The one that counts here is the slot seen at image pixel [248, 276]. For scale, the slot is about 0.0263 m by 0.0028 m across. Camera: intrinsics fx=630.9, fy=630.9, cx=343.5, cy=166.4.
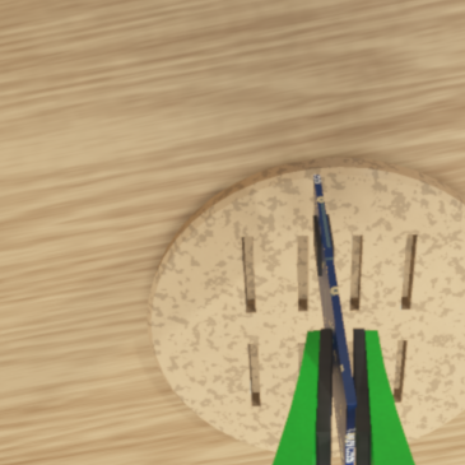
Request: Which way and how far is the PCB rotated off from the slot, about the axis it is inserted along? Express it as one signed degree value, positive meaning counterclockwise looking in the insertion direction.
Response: +2°
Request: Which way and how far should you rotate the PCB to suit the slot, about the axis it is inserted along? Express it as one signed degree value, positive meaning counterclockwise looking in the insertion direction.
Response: -2°
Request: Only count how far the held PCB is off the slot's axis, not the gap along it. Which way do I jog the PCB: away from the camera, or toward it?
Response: away
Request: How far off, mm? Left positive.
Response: -16.8 mm
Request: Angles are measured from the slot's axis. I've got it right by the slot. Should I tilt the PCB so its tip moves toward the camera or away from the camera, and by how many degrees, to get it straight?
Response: Tip away from the camera, 7°
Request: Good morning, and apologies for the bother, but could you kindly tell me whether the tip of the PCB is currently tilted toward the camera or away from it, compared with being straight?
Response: Toward
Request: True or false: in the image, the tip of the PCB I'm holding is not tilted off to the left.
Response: False
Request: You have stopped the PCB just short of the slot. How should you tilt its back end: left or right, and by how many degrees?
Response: Left, 4°
